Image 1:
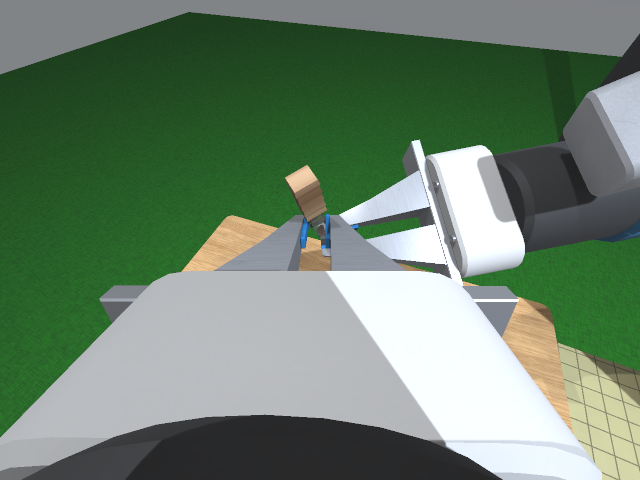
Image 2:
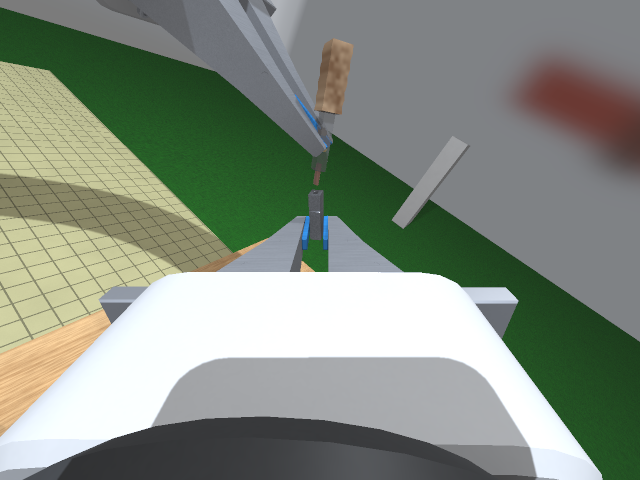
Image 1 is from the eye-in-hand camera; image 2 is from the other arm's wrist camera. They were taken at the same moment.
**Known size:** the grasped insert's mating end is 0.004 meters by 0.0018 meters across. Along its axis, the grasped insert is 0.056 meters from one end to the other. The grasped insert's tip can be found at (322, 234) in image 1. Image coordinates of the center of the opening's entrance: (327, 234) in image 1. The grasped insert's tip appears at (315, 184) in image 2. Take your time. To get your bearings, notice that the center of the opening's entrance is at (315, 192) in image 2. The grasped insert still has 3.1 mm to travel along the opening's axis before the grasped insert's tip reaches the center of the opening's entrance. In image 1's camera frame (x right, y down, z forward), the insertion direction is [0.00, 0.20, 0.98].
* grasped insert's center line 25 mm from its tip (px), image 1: (315, 214)
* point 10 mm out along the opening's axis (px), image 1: (327, 230)
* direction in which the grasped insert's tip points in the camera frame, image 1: [0.15, 0.36, 0.92]
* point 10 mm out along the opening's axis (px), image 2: (315, 171)
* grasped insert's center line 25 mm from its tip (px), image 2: (324, 127)
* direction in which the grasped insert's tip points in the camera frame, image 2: [-0.17, 0.90, 0.40]
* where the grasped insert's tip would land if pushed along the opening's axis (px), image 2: (315, 190)
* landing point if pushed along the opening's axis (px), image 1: (322, 235)

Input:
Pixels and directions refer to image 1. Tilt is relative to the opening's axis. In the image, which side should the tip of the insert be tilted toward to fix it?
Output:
Left

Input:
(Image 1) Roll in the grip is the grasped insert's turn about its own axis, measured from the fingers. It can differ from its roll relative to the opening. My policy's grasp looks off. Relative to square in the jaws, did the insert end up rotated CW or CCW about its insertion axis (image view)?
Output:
CCW

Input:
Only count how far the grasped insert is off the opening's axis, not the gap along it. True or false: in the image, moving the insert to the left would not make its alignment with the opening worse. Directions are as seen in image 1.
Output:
False

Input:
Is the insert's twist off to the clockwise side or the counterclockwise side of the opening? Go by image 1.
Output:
counterclockwise

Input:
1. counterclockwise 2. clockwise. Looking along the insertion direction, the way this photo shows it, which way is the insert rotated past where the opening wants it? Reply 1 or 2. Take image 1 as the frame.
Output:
1

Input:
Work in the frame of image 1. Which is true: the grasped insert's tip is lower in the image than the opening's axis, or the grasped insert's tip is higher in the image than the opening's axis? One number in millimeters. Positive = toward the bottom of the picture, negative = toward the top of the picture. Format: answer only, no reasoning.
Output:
0.6

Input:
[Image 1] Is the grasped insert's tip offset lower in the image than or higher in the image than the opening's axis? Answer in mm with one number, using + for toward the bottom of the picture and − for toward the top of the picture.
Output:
0.6

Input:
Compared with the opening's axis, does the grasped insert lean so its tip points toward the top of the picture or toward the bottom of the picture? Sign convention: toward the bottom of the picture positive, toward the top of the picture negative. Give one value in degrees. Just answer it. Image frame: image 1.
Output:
9

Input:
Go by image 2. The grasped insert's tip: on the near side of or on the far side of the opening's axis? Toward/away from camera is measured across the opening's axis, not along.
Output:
far side

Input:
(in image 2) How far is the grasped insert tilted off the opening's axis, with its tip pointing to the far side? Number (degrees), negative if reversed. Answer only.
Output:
-6

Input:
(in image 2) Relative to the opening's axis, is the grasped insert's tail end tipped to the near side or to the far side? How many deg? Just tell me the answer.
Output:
6° to the far side
